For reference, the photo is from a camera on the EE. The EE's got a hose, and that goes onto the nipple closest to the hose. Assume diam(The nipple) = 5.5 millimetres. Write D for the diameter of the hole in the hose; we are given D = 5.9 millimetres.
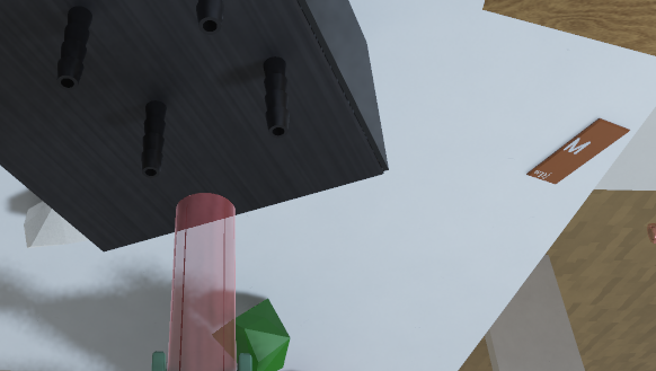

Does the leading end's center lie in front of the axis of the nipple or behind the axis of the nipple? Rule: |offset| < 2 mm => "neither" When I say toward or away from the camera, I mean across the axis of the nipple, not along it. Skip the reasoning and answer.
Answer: neither
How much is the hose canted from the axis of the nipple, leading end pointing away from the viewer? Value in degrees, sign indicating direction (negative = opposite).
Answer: 0
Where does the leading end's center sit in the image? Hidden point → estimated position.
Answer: (205, 209)
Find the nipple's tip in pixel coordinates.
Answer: (209, 26)
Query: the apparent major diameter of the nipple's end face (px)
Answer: 23
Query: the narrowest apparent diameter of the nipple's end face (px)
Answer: 18
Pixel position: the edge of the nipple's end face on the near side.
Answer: (210, 16)
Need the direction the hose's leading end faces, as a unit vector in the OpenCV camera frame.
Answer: [0.02, -0.81, 0.59]
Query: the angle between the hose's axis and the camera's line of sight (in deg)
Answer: 55
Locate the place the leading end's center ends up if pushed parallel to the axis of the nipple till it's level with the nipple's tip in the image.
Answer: (209, 26)
